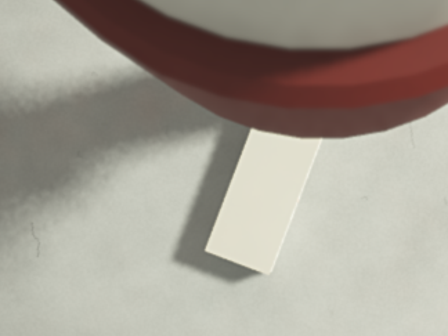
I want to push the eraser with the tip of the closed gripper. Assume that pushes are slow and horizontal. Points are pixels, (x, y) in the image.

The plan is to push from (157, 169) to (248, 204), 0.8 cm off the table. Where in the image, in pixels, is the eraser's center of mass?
(269, 183)

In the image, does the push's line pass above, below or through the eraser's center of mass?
Below it

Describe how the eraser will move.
It slides, and turns counterclockwise by about 35° (seen from above).
